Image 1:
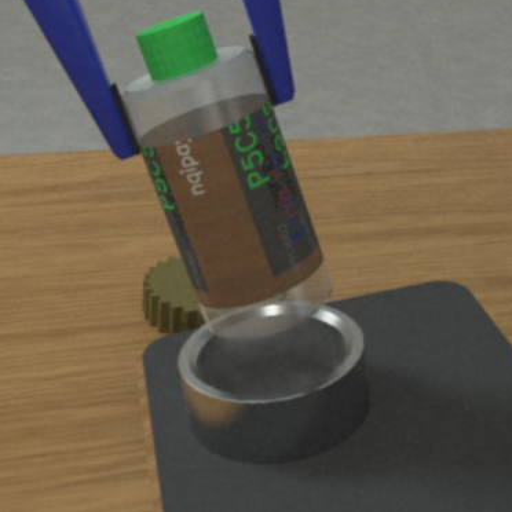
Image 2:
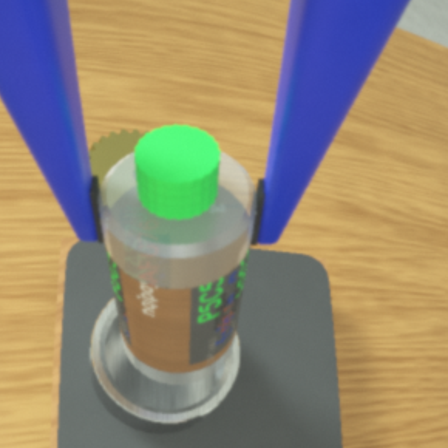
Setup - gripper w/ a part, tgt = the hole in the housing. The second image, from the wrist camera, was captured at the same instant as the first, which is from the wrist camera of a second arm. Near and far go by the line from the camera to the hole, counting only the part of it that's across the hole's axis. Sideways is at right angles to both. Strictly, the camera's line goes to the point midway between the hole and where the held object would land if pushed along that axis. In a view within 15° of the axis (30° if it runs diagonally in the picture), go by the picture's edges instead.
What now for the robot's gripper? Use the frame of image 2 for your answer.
Tilt the part's back end 12.3° to the right and 3.6° nearer to the camera, pivoting on its leading end. Then push it straight in.
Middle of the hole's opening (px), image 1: [270, 347]
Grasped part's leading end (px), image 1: [272, 310]
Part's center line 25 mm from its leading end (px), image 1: [242, 228]
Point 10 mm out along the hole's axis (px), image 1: [265, 316]
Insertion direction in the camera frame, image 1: [0.14, 0.90, 0.41]
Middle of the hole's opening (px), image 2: [167, 348]
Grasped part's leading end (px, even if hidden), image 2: [178, 336]
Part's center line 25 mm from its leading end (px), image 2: [178, 295]
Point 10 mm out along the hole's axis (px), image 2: [171, 338]
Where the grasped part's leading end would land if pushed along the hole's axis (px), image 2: [173, 347]
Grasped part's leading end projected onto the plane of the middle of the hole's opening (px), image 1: [277, 345]
